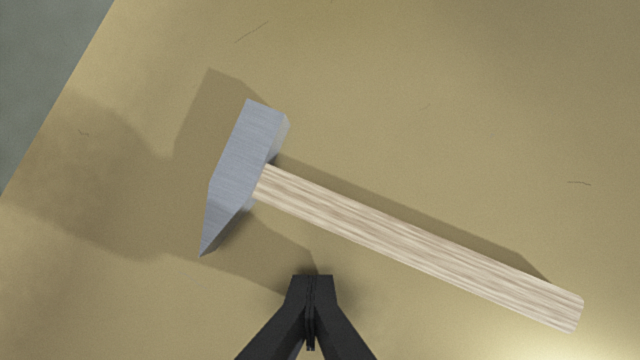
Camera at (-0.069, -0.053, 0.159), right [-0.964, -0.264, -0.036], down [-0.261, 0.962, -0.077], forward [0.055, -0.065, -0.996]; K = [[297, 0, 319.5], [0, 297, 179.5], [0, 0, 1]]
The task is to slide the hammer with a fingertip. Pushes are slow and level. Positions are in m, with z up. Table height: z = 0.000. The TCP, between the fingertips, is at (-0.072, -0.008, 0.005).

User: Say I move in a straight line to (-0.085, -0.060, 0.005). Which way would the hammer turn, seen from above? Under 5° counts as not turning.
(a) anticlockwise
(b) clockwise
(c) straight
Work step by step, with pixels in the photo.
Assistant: The push goes from (313, 289) to (364, 197).
In the photo, it goes mostly up.
The center of mass is at (264, 177).
The push's line passes right of the center of mass.
Pushing up, right of the center of mass, turns it counterclockwise.
Answer: a
